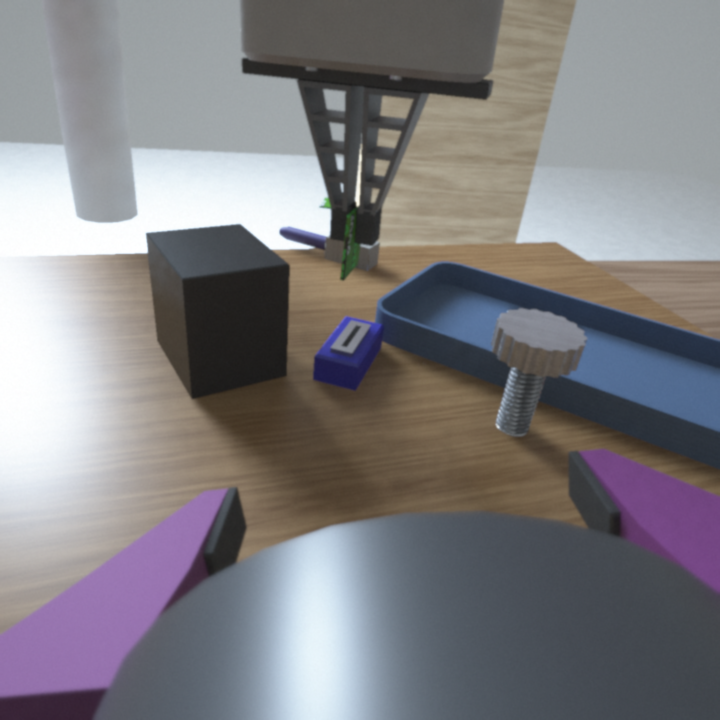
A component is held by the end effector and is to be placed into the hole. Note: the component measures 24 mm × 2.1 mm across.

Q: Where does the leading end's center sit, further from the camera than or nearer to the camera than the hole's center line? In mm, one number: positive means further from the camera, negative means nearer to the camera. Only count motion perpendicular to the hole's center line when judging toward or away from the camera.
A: 1

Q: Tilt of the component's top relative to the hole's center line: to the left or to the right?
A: Right

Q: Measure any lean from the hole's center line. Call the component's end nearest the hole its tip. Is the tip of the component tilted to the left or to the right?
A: The tip is tilted to the left.
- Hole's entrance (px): (351, 335)
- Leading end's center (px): (349, 272)
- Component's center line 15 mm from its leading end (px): (352, 243)
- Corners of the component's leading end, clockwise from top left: (354, 263), (357, 264), (343, 281), (339, 280)
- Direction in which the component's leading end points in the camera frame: [-0.12, 0.84, 0.53]
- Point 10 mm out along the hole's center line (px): (353, 319)
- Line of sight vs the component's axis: 67°
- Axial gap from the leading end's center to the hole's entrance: 35 mm
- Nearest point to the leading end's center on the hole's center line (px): (357, 273)
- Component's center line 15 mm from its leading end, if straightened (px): (351, 243)
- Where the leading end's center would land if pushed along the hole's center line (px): (343, 333)
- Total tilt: 2°
